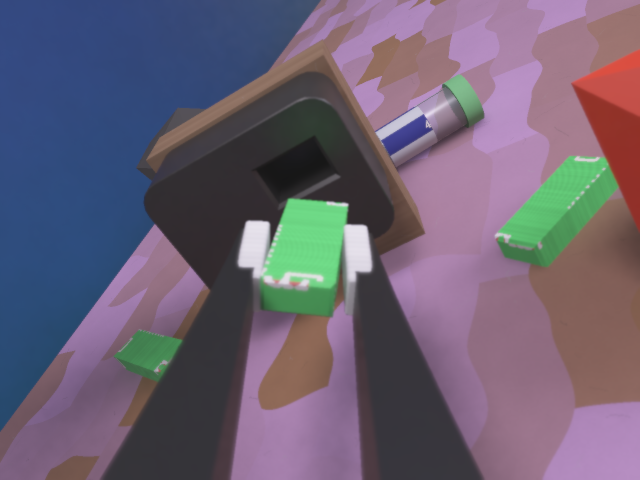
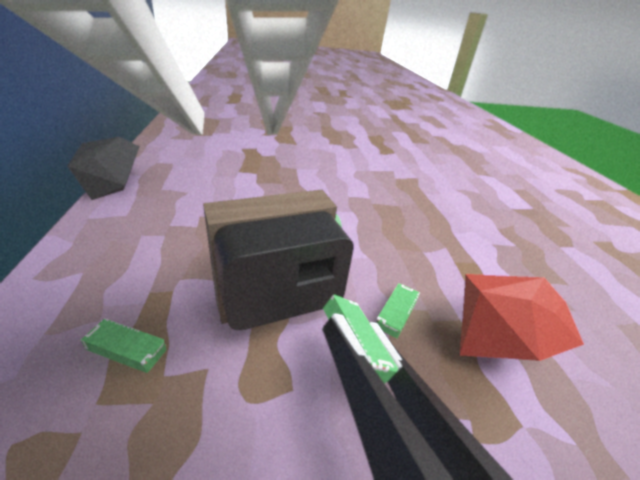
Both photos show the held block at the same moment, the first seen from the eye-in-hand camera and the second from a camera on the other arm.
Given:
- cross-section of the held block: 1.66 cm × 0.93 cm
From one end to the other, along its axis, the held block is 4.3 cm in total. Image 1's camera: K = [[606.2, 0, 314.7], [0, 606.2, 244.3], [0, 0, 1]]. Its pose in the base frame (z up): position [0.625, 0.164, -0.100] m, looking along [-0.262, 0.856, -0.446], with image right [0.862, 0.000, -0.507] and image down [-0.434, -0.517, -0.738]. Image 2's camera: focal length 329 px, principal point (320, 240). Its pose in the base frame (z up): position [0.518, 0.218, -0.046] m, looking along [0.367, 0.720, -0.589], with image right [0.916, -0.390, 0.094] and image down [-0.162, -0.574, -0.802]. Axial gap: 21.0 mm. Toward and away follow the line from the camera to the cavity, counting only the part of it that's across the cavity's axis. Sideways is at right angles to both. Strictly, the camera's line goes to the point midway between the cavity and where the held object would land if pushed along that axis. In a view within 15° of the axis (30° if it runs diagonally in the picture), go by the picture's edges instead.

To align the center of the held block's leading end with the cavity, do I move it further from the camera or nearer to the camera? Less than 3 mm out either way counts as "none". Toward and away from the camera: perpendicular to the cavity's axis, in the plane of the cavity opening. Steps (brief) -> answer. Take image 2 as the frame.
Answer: Image 2: leading end at (339, 304), cavity at (317, 271)
Image 1: leading end at (317, 214), cavity at (295, 173)
Let g be the gap along the axis, d the offset away from image 2's camera, and s the offset to the right in image 2
s ≈ 1.0 mm
In image 2 it looks 20.6 mm out along the axis: 0.75 g + 0.67 d = 20.6
In image 1 it looks 7.0 mm across the axis (right is positive): 0.89 d + 0.46 s = 7.0
Solving: g = 20.9 mm, d = 7.3 mm
Answer: Nearer

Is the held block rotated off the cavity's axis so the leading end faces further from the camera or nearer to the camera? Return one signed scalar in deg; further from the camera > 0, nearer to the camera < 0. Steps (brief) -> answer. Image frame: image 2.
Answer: If it were straight, the held block would be seen about 55° from end-on
It's seen about 48° from end-on
Its rear end leans 55 - 48 = 7° nearer to the camera, so its leading end points further from the camera
Answer: 7

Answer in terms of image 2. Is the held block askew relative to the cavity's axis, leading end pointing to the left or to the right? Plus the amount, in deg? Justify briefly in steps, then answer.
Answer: Leading end at (339, 304)
30 mm back along its center line: (365, 350)
If it were straight, that would be at (368, 352)
The difference has a component of 1.5 px to the left
At about 2.26 px/mm, that's 1.5 / 2.26 = 0.7 mm
Its rear end leans asin(0.7 / 30) = 1° that way, so its leading end points to the right
Answer: Right, 1 degree

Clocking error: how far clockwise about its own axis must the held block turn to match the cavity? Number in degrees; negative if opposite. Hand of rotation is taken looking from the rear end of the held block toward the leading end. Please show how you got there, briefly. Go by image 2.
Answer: Across its leading end, its midline runs from (335, 310) to (343, 299)
Matched to the cavity, that would run from (338, 310) to (340, 299)
So it's rolled about 33° clockwise
Answer: -33
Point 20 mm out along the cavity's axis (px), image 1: (293, 203)
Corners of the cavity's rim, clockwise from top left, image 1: (255, 172), (313, 140), (335, 175), (279, 205)
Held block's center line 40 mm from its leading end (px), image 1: (298, 291)
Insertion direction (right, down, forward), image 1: [0.00, -0.52, 0.86]
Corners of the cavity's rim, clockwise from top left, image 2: (299, 265), (335, 257), (333, 276), (298, 284)
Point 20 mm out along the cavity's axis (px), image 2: (332, 296)
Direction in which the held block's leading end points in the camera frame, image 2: [-0.33, -0.51, 0.80]
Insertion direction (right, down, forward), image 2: [-0.39, -0.57, 0.72]
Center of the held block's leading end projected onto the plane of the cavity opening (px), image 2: (323, 277)
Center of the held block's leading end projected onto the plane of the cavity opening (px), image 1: (317, 182)
